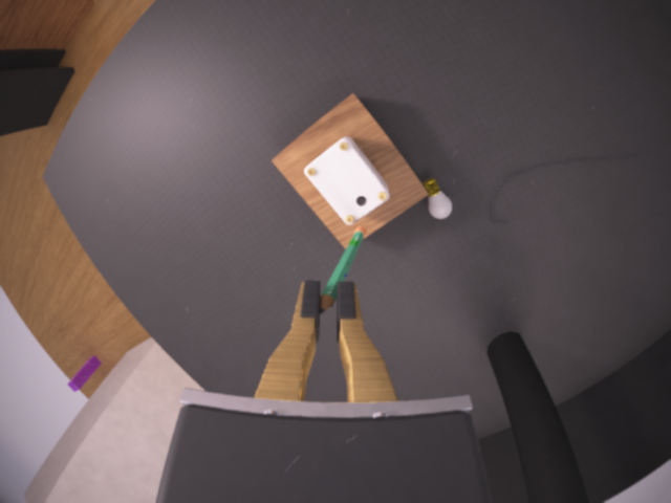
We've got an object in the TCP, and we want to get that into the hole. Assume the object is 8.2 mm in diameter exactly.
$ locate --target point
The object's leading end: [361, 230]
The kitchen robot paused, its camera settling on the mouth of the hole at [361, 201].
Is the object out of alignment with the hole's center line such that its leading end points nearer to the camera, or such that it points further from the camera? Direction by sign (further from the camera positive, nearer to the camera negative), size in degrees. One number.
1
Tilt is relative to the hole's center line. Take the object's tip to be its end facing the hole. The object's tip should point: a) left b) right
a
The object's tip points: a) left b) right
b
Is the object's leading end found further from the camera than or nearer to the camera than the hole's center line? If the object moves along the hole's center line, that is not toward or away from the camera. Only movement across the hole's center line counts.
further
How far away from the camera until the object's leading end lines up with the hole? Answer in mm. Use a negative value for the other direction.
-21
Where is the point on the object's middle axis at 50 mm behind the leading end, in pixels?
[348, 256]
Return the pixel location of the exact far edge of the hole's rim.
[360, 206]
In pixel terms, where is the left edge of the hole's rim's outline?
[355, 200]
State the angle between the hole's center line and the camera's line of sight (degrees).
16 degrees
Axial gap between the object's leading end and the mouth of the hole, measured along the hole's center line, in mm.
Hard to tell at this size: about 4 to 29 mm. A closer look would settle it.
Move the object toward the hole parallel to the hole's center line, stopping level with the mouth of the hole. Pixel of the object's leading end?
[361, 226]
